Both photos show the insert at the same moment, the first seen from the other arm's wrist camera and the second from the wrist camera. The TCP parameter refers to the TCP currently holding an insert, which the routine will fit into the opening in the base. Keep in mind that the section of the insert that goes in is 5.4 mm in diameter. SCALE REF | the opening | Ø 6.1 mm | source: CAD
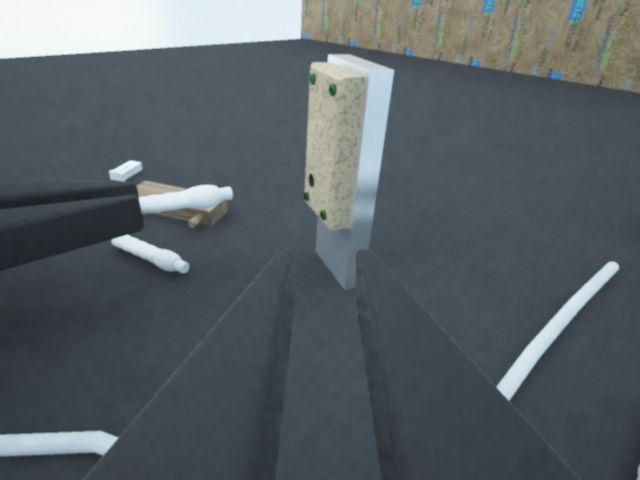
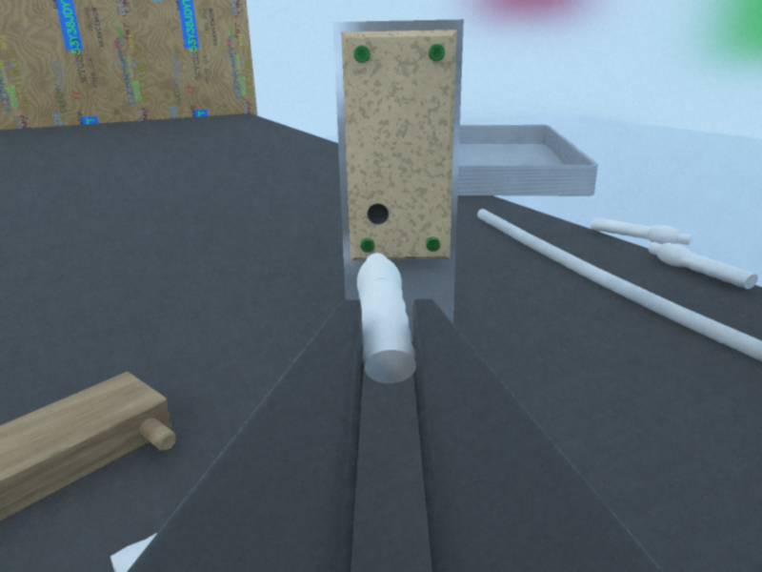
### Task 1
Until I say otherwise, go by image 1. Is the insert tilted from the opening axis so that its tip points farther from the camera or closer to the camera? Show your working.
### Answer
If it were straight, the insert would be seen about 79° from end-on
It's seen about 76° from end-on
Its back end leans 79 - 76 = 3° closer to the camera, so its tip points farther from the camera
Answer: farther
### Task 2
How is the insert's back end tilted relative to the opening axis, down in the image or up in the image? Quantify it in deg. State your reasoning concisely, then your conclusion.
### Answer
Tip at (230, 193)
30 mm back along its center line: (158, 203)
If it were straight, that would be at (157, 201)
The difference has a component of 1.7 px down in the image
At about 2.48 px/mm, that's 1.7 / 2.48 = 0.7 mm
Its back end leans asin(0.7 / 30) = 1° that way, so its tip points up in the image
Answer: 1° down
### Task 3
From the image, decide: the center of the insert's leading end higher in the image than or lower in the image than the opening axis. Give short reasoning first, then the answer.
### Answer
Tip at (230, 193), opening at (311, 180)
Gap along the axis ≈ 37.9 mm
Pushed straight in, it lands at (311, 183)
Its miss has a component of 2.9 px down in the image
Scale that way ≈ 2.16 px/mm
Offset = 2.9 / 2.16 = 1.3 mm
Answer: lower
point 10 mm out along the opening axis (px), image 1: (291, 182)
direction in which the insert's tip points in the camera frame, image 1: [0.89, -0.19, 0.42]
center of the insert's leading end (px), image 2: (376, 263)
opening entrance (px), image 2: (377, 214)
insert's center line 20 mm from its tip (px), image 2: (381, 297)
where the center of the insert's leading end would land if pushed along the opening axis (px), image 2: (378, 218)
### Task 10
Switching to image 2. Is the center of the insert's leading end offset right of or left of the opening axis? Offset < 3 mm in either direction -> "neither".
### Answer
neither
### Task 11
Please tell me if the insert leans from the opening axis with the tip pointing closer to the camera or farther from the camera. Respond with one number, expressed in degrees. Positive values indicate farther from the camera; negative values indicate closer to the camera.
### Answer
0
